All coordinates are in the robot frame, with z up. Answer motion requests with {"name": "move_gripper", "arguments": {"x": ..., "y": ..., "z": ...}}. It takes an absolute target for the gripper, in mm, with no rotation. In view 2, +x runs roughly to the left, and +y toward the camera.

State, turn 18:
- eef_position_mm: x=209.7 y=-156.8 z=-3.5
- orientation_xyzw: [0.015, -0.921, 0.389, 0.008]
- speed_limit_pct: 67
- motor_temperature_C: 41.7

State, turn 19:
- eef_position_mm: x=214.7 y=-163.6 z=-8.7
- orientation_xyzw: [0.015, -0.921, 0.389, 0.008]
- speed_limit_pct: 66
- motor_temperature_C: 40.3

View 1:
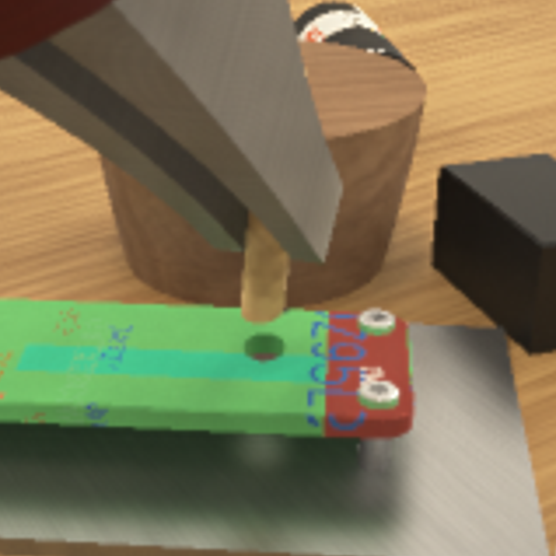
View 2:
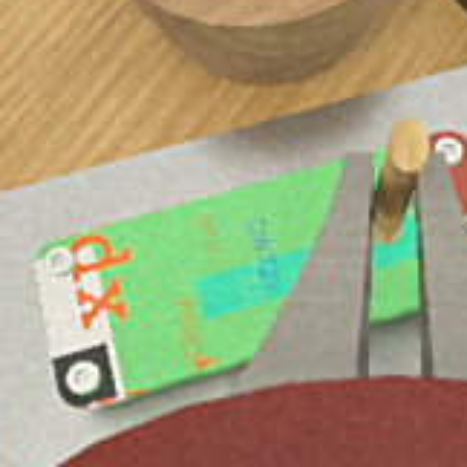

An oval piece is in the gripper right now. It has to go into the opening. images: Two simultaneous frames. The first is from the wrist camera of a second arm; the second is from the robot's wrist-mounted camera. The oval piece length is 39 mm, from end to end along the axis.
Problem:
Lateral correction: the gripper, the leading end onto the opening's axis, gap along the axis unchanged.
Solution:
{"name": "move_gripper", "arguments": {"x": 216.2, "y": -168.5, "z": -8.7}}
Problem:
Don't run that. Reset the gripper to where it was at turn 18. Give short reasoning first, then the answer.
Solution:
Now at x=214.7 y=-163.6 z=-8.7
Move by x=-5.0 y=6.8 z=5.2
x: 214.7 - 5.0 = 209.7
y: -163.6 + 6.8 = -156.8
z: -8.7 + 5.2 = -3.5
Final answer: {"name": "move_gripper", "arguments": {"x": 209.7, "y": -156.8, "z": -3.5}}
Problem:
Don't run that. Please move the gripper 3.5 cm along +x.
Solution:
{"name": "move_gripper", "arguments": {"x": 249.7, "y": -163.6, "z": -8.7}}
